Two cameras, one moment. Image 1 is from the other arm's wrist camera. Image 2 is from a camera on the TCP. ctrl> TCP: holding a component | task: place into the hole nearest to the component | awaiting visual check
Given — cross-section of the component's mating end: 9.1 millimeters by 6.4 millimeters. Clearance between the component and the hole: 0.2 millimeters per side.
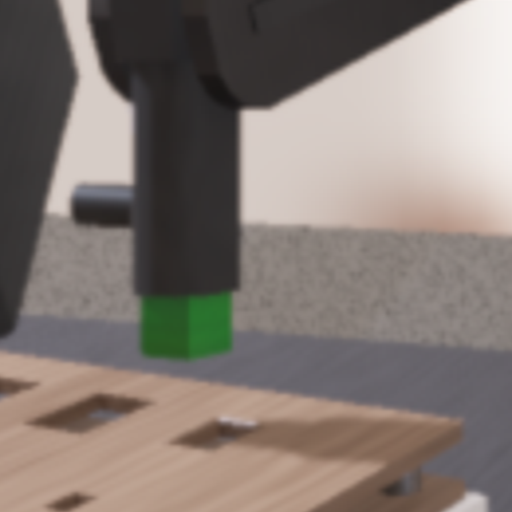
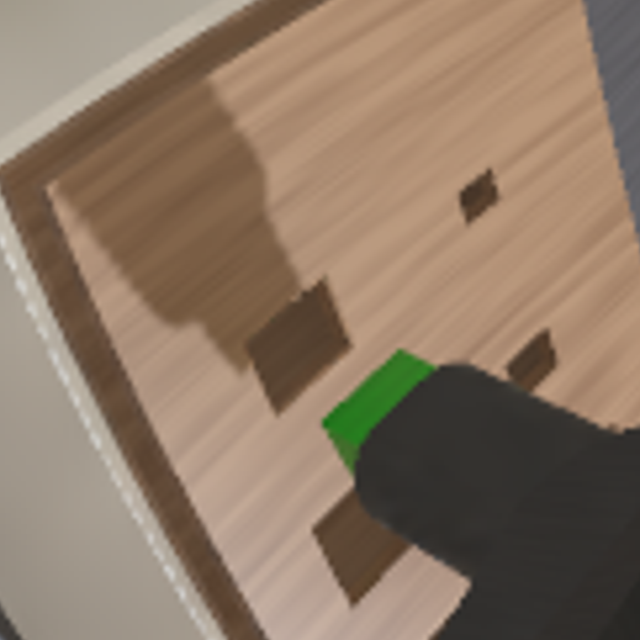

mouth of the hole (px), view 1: (215, 433)
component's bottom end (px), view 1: (187, 354)
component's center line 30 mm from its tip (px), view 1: (187, 89)
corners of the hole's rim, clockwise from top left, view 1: (164, 442), (218, 417), (264, 425), (212, 450)
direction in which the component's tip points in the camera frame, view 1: [-0.02, 0.99, 0.12]
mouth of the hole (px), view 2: (300, 345)
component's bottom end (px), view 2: (374, 413)
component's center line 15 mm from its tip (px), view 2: (487, 477)
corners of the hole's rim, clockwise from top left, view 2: (245, 344), (325, 277), (352, 345), (276, 414)
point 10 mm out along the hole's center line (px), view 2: (376, 368)
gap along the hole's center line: 8.7 mm
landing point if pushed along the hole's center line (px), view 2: (309, 391)
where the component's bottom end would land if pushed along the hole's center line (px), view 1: (193, 426)

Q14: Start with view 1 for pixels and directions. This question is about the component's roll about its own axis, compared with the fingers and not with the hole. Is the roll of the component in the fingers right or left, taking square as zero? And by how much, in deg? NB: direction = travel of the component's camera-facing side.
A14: 0°

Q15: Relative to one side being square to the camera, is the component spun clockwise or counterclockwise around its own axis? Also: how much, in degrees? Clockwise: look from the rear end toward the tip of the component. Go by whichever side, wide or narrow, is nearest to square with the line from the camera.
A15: clockwise, 34°

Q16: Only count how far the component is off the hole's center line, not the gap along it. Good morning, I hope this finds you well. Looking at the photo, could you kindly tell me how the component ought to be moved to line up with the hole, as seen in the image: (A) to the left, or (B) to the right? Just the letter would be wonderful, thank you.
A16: B

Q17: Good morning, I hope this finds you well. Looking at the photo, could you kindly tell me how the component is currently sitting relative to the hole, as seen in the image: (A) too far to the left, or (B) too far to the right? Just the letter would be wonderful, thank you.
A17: A

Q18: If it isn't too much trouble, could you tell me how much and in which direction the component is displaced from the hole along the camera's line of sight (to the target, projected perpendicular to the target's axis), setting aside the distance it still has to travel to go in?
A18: 3.3 mm away from the camera

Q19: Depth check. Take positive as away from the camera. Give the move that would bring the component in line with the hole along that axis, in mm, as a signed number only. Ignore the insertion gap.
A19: -3.3

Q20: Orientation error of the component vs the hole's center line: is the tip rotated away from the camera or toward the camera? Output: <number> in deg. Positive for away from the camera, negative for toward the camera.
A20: -7

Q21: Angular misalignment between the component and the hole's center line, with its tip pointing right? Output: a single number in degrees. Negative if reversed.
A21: -5

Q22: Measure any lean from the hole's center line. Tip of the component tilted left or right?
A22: Left

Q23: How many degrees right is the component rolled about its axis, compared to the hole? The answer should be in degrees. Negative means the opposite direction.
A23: 6

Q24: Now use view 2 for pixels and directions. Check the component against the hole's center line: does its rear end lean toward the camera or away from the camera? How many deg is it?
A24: toward, 5°

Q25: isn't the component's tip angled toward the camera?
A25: no
